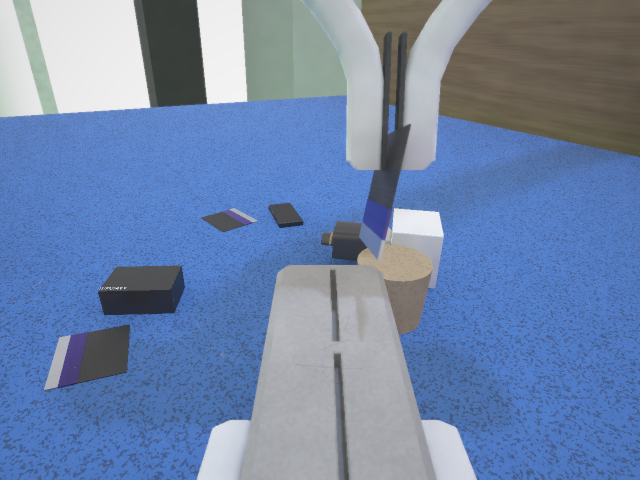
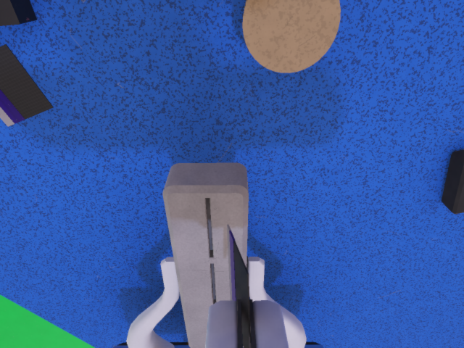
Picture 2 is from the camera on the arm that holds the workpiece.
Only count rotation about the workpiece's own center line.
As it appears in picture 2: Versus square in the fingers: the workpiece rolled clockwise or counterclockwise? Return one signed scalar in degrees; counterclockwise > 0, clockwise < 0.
2
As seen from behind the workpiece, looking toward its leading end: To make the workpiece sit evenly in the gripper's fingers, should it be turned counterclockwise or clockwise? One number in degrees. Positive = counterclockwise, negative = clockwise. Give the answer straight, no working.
-2
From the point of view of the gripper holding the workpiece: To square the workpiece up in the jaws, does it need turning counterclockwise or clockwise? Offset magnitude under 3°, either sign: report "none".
none
